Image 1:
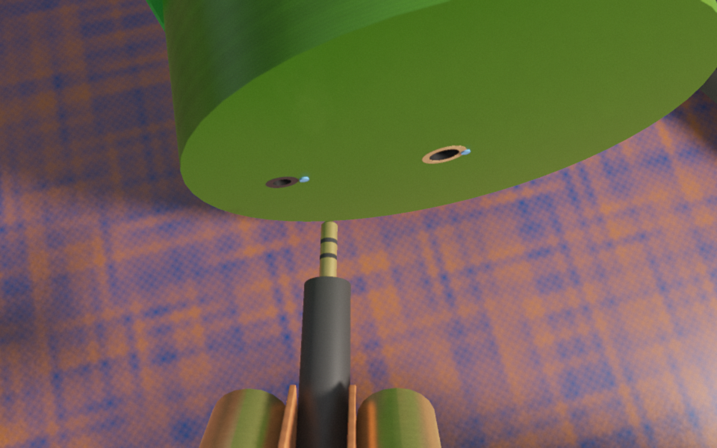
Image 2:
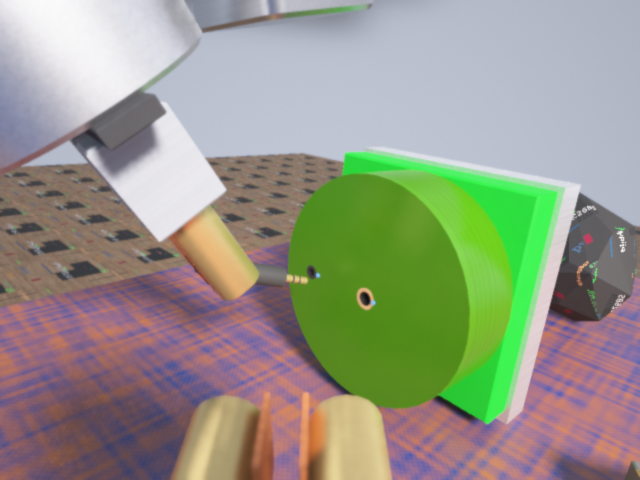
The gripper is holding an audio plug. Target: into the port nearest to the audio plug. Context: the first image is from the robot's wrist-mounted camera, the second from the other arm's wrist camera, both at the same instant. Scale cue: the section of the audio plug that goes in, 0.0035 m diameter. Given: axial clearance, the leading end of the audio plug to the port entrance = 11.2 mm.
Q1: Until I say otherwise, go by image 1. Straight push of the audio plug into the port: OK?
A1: Not yet. Tilt the audio plug's back end 11° to the right and 16° away from the viewer, pivoting on its tip. Shift the audio plug 0.009 m to the left and 0.001 m away from the viewer. Then push it straight in.
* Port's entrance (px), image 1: [282, 182]
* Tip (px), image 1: [329, 223]
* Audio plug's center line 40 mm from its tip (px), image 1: [323, 424]
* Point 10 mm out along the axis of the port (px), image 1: [288, 226]
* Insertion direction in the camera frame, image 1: [-0.18, -0.96, 0.22]
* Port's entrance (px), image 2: [311, 272]
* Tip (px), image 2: [306, 280]
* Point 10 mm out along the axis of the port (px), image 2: [296, 276]
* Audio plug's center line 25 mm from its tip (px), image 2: [260, 274]
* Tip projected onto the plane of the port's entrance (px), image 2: [323, 276]
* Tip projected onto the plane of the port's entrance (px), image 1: [320, 174]
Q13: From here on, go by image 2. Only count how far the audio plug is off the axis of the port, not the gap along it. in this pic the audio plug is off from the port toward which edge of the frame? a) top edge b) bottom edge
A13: b
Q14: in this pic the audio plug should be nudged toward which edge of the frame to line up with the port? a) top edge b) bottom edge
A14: a
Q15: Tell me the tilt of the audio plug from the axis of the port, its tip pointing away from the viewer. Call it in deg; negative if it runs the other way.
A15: -1
